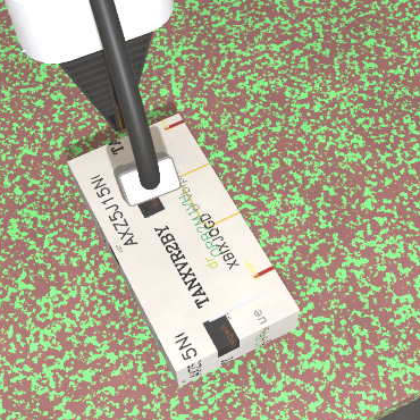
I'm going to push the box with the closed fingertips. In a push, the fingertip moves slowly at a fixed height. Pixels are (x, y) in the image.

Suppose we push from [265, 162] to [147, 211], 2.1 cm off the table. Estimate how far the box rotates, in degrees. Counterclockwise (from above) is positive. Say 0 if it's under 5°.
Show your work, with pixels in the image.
In the image, it goes mostly left.
The center of mass is at [178, 243].
The push's line passes above the center of mass.
Pushing left, above the center of mass, turns it counterclockwise.
Answer: 29
